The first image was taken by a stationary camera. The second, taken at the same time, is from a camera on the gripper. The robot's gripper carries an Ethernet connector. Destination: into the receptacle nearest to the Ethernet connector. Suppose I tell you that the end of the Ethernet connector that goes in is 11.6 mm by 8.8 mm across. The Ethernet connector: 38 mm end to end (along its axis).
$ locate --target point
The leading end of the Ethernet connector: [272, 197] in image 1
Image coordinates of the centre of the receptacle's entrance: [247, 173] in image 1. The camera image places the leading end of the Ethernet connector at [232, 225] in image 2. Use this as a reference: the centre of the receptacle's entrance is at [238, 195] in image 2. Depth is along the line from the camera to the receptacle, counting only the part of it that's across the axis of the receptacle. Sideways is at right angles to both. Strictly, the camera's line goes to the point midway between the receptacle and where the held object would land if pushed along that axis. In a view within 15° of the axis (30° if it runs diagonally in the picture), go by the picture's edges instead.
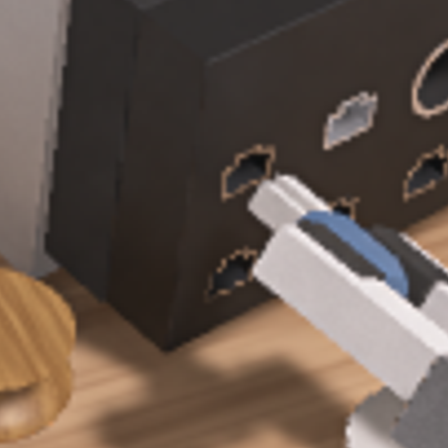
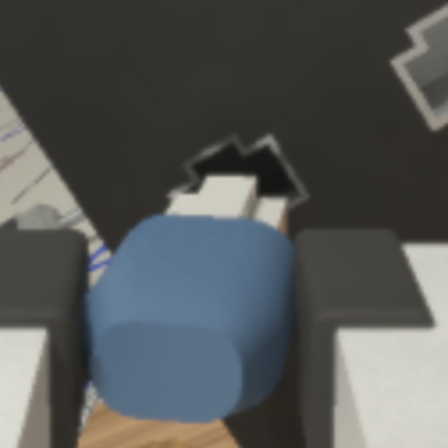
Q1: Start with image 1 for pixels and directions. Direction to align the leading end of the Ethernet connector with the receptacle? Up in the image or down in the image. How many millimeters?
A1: Up, 0.6 mm
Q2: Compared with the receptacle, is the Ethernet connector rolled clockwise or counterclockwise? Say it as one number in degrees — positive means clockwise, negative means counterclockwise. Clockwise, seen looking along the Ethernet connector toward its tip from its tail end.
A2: +32
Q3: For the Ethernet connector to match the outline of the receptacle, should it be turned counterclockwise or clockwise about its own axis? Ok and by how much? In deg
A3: Counterclockwise, 32 degrees
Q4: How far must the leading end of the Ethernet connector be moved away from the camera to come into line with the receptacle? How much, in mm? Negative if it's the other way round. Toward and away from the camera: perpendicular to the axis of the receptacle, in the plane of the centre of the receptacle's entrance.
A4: +0.5
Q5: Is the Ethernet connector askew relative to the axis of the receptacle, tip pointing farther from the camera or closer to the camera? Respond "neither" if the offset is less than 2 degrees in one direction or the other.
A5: Farther
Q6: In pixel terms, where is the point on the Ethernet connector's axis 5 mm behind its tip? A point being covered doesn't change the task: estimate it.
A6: [287, 210]
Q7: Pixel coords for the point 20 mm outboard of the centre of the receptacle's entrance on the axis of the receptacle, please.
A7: [311, 225]
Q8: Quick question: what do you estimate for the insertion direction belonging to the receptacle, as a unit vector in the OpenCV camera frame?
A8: [-0.65, -0.52, 0.55]
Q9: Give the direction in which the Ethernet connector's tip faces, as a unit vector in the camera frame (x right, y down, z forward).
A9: [-0.58, -0.49, 0.65]
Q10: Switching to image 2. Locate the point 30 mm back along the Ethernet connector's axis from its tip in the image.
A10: [182, 334]
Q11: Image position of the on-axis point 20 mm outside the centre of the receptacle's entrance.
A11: [237, 258]
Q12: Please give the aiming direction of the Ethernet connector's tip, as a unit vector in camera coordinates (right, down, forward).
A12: [0.17, -0.18, 0.97]
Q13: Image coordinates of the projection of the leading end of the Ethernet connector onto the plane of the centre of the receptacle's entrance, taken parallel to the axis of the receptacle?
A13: [233, 199]
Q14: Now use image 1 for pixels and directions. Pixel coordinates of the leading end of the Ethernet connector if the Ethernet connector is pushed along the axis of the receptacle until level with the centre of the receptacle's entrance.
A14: [244, 174]
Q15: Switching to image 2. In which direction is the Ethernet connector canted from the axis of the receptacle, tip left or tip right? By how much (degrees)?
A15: Right, 7 degrees
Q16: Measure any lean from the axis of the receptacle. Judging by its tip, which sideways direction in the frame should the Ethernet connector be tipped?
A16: Left
